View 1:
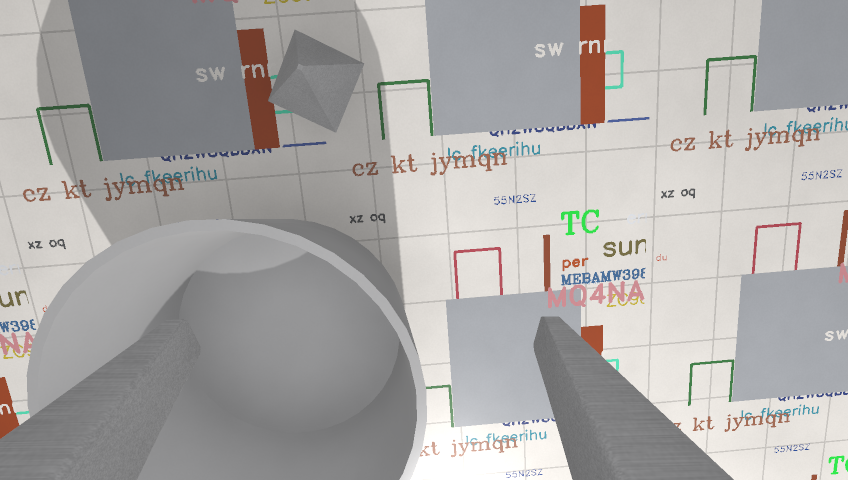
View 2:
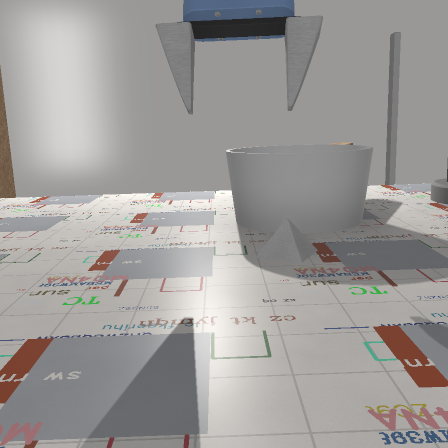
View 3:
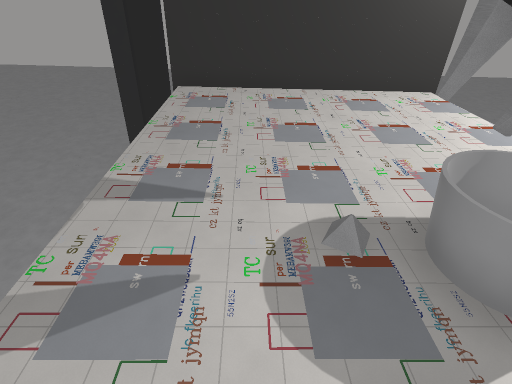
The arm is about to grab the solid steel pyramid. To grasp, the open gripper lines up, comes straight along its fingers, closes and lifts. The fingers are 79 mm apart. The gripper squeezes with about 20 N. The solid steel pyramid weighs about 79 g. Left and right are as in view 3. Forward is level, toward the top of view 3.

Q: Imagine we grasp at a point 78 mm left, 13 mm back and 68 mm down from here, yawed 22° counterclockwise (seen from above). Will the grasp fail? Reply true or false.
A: true

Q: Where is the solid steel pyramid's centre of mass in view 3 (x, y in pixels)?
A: [347, 232]
